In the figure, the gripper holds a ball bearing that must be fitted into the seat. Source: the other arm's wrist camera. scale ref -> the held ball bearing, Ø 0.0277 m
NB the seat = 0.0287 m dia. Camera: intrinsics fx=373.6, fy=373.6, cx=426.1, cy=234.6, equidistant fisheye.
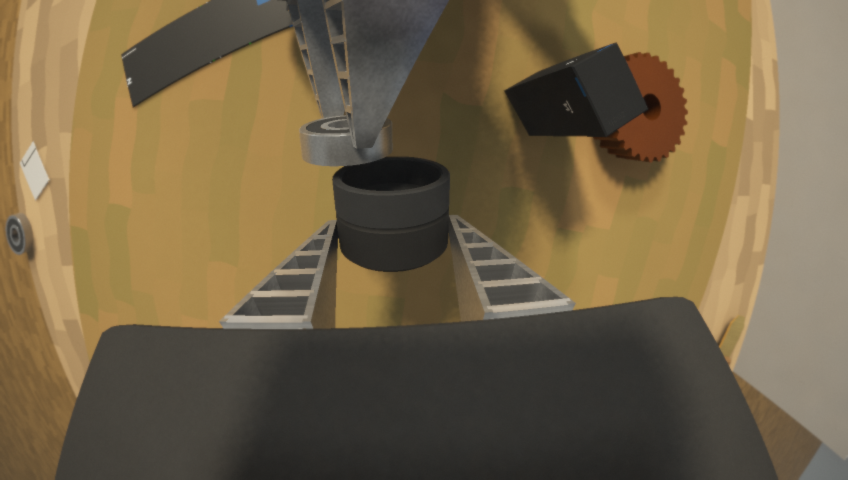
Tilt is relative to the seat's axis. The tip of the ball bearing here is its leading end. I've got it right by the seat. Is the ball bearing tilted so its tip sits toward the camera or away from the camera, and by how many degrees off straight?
Tip away from the camera, 1.5°

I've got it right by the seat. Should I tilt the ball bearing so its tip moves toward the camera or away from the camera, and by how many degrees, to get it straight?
Tip toward the camera, 1.5°

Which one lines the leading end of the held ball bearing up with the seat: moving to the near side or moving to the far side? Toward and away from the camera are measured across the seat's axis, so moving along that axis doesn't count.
Near side
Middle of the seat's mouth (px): (390, 172)
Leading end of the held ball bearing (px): (347, 151)
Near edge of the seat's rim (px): (395, 189)
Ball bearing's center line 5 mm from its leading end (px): (346, 135)
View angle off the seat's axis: 71.6°
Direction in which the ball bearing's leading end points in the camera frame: [-0.01, 0.87, 0.49]
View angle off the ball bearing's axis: 73.7°
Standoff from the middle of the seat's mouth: 4.9 mm
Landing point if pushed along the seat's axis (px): (348, 166)
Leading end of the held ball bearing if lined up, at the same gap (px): (390, 155)
